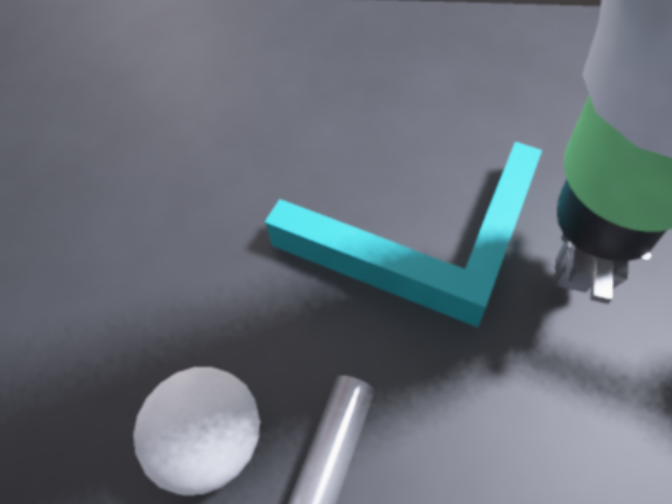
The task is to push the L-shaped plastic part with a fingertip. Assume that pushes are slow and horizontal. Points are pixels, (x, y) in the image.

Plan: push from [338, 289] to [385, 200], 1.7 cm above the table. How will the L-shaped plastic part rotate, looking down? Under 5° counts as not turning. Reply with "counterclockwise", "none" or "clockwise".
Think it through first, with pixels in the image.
In the image, it goes mostly up.
The center of mass is at [432, 242].
The push's line passes left of the center of mass.
Pushing up, left of the center of mass, turns it clockwise.
Answer: clockwise
